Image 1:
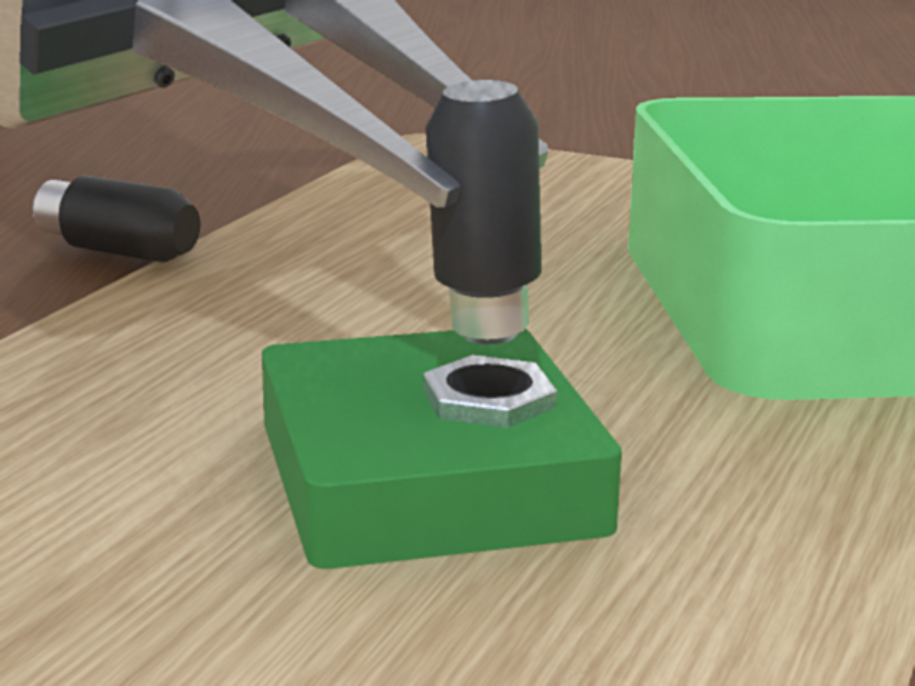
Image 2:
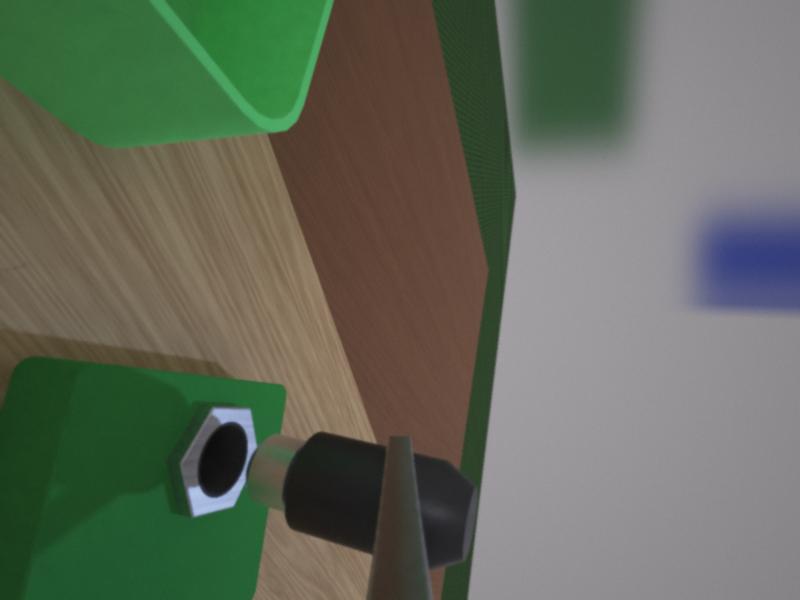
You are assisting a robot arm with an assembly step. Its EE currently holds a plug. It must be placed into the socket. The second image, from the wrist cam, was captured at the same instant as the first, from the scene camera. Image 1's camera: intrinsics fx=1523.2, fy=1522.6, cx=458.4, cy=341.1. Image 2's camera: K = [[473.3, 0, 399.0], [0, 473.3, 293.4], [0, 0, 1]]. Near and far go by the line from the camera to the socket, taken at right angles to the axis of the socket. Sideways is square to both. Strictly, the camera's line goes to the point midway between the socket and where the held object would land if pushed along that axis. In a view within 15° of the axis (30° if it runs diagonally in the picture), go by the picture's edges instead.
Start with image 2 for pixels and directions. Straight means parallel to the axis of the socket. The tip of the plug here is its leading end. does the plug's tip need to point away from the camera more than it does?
yes

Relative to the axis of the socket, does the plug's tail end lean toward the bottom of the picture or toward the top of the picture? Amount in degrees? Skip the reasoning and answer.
down, 4°

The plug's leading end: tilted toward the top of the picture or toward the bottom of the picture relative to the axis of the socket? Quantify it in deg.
up, 4°
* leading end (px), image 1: x=490, y=332
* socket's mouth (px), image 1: x=489, y=380
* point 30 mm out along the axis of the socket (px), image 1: x=492, y=245
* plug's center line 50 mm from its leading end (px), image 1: x=480, y=99
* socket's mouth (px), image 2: x=224, y=458
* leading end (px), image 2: x=260, y=465
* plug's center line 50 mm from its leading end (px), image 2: x=461, y=520
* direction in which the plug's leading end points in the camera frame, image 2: [-0.94, -0.11, 0.32]
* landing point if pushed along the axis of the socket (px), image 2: x=224, y=459
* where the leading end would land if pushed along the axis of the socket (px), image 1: x=489, y=380
